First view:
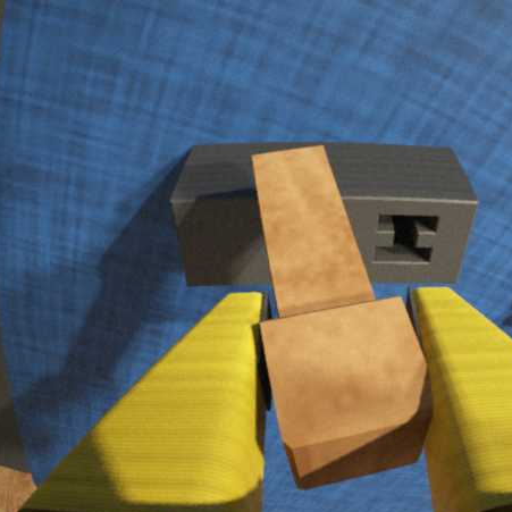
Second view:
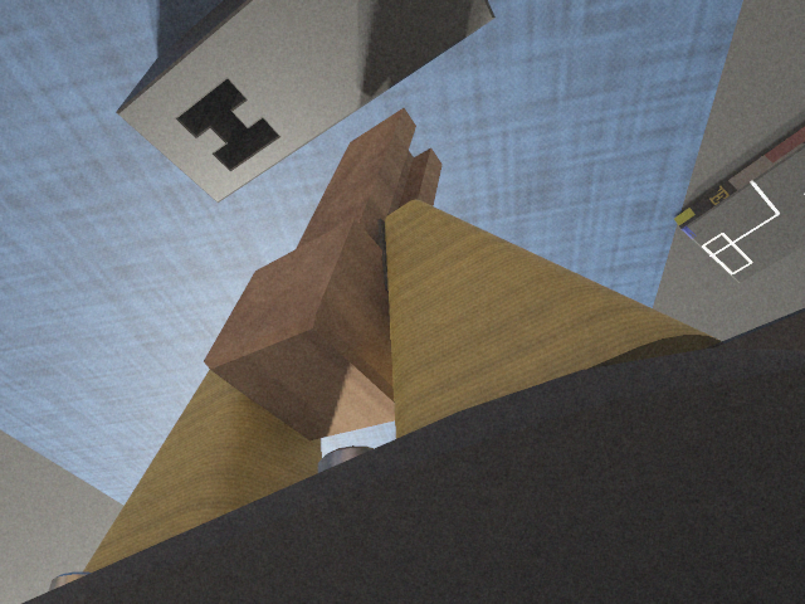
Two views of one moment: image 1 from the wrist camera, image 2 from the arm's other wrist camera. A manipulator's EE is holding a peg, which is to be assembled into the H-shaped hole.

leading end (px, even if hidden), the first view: (289, 176)
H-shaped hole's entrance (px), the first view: (405, 240)
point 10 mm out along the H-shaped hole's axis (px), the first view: (410, 263)
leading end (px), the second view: (396, 151)
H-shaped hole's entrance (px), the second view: (228, 127)
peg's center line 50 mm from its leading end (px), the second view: (342, 302)
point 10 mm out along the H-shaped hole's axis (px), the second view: (220, 149)
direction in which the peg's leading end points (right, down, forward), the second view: [0.17, -0.70, 0.69]
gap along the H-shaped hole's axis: 7 mm
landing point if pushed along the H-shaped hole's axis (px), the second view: (395, 136)
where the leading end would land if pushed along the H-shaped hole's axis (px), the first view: (290, 161)
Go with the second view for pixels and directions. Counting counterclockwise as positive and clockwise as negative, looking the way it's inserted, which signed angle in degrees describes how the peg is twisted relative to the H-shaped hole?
3.4°
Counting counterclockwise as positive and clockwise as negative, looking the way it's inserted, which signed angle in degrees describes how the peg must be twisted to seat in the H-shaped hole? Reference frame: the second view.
-3.4°
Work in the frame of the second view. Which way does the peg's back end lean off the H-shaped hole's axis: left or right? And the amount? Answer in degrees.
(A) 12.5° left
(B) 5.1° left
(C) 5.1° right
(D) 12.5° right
A
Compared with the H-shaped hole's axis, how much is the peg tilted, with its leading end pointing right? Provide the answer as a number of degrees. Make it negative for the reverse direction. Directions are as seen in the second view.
+12.5
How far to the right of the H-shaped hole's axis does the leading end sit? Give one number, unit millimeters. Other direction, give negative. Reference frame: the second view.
+39
